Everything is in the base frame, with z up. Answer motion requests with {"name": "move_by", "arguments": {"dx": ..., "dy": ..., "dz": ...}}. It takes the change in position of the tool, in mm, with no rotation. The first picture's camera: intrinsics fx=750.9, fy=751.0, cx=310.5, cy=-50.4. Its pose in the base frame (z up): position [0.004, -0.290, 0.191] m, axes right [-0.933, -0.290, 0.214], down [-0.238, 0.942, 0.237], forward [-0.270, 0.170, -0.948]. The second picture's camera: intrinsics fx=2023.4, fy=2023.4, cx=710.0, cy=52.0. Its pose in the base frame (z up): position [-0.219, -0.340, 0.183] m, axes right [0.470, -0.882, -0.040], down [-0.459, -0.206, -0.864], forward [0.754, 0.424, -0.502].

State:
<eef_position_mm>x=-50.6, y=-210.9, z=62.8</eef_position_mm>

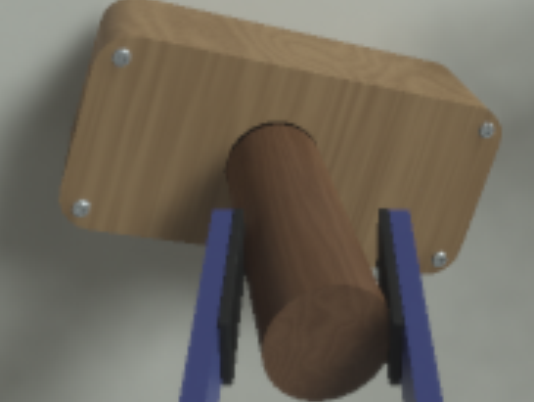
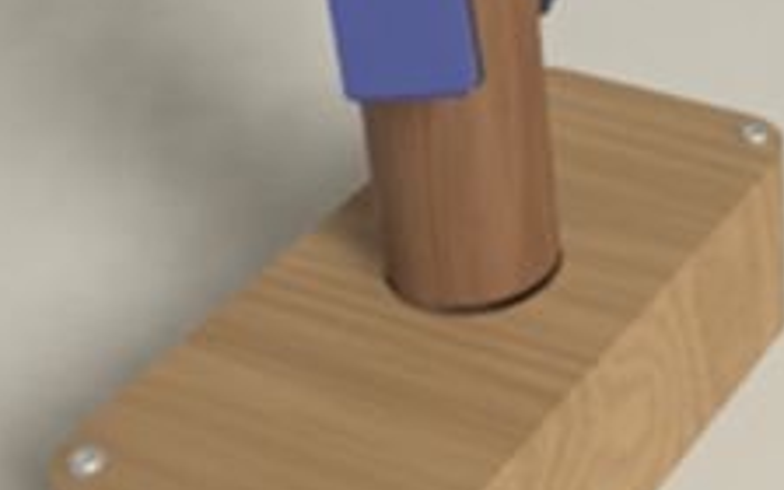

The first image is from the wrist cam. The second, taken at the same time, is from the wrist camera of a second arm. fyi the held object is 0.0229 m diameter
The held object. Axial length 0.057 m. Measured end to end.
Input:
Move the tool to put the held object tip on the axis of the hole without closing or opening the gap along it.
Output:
{"name": "move_by", "arguments": {"dx": 0.0, "dy": 0.0, "dz": 0.0}}
